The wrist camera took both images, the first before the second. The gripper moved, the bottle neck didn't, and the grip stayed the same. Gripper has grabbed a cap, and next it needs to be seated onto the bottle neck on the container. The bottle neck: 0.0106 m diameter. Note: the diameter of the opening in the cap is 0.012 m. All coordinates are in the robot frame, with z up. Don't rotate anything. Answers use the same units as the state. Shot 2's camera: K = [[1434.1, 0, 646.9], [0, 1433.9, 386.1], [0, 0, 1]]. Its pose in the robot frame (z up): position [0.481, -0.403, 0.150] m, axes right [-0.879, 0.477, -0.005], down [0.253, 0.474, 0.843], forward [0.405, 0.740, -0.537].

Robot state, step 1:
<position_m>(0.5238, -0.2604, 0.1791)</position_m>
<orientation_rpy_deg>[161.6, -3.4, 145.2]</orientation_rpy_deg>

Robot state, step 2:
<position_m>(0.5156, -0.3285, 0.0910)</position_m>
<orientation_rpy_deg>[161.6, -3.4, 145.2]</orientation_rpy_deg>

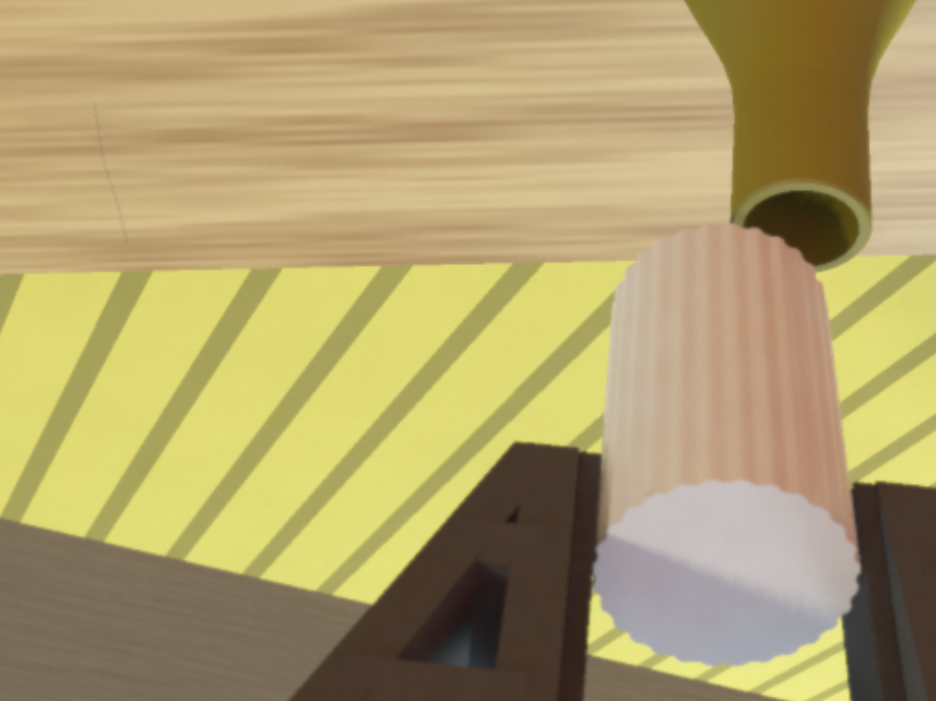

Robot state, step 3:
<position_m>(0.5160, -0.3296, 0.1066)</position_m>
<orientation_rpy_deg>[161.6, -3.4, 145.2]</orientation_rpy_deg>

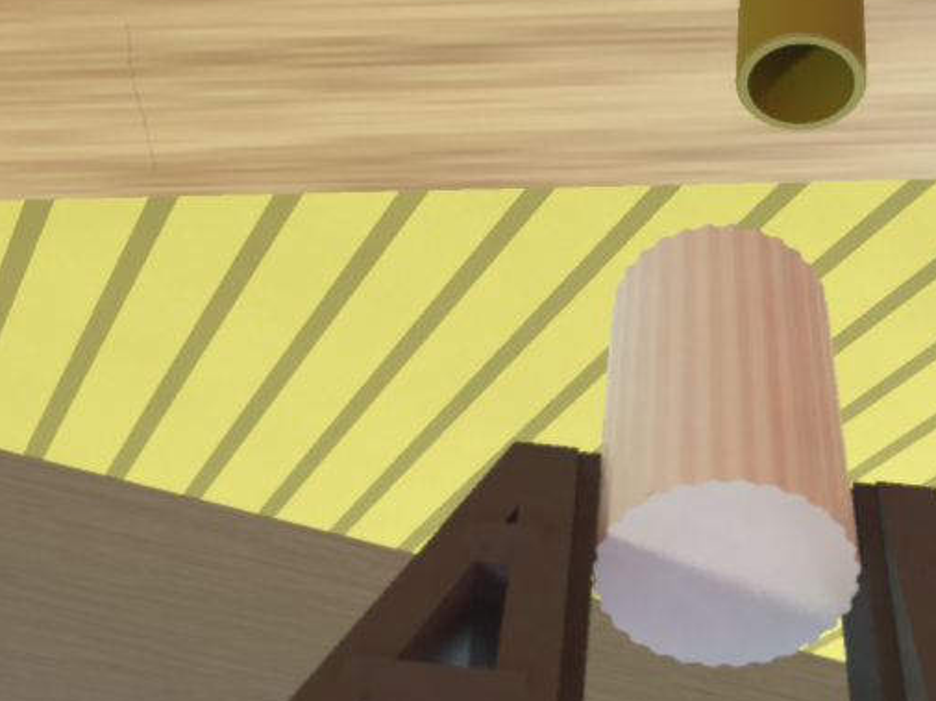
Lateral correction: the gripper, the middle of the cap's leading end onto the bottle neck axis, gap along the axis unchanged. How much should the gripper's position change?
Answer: (-0.0063, 0.0003, 0.0002)
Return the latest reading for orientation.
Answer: [161.6, -3.4, 145.2]
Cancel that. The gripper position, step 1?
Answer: (0.5238, -0.2604, 0.1791)
